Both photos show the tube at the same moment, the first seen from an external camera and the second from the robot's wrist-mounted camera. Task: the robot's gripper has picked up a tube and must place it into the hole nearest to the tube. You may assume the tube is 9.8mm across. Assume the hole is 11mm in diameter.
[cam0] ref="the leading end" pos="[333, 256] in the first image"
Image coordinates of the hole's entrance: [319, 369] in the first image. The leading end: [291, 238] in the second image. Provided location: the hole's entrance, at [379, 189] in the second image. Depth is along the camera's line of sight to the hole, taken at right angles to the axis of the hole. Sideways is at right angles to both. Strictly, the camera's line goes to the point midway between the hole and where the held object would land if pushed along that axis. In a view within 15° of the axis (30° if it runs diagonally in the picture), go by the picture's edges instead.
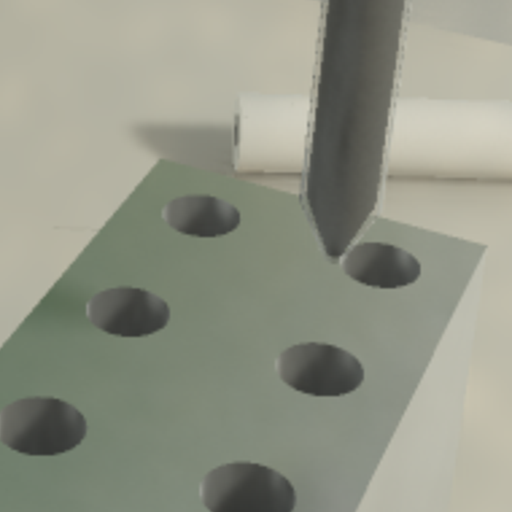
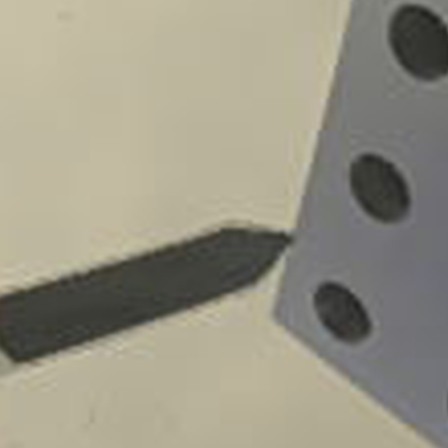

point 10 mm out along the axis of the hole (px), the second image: [328, 218]
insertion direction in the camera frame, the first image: [-0.04, 0.91, 0.40]
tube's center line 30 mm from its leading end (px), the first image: [359, 58]
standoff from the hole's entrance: 16.7 mm
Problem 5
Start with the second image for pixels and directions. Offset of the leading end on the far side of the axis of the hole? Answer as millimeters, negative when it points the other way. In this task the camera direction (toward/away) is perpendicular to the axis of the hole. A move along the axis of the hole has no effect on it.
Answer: 0.1
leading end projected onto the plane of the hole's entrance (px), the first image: [321, 369]
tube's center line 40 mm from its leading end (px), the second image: [38, 321]
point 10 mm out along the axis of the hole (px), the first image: [327, 302]
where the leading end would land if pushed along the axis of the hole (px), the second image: [378, 188]
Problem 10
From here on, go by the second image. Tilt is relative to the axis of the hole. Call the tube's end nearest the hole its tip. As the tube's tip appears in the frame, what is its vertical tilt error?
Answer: Tip tilted down
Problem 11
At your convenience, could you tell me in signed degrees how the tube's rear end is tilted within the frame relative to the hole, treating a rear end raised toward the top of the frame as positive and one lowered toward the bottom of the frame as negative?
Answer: +7°
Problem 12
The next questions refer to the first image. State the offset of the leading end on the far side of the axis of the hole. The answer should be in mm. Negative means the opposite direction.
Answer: 0.0
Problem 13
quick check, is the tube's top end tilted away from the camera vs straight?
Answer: no
